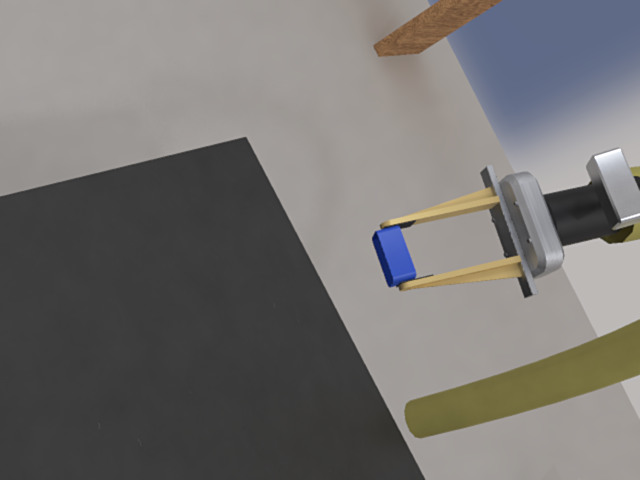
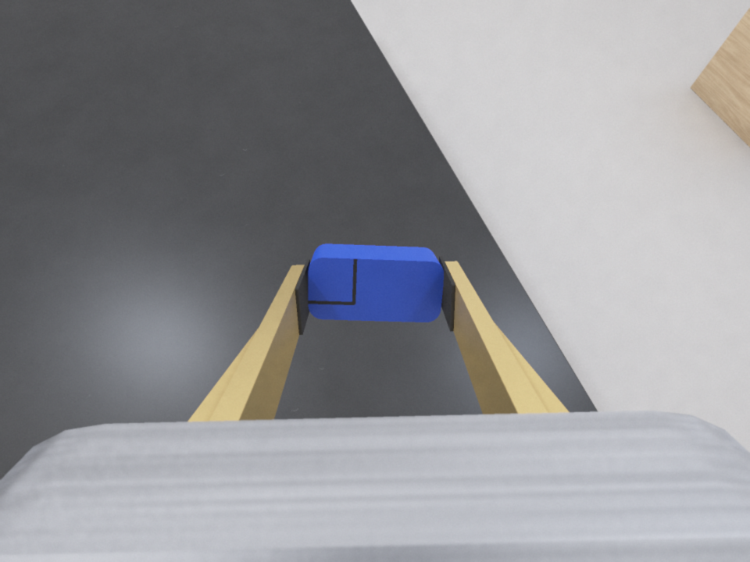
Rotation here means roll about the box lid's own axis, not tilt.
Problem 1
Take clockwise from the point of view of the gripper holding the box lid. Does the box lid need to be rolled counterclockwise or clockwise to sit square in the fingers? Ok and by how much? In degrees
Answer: 4° counterclockwise
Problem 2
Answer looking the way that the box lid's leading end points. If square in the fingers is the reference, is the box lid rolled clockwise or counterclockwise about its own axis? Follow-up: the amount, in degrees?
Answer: 4° clockwise
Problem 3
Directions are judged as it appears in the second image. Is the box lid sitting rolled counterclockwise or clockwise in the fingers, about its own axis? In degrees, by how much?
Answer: 4° clockwise
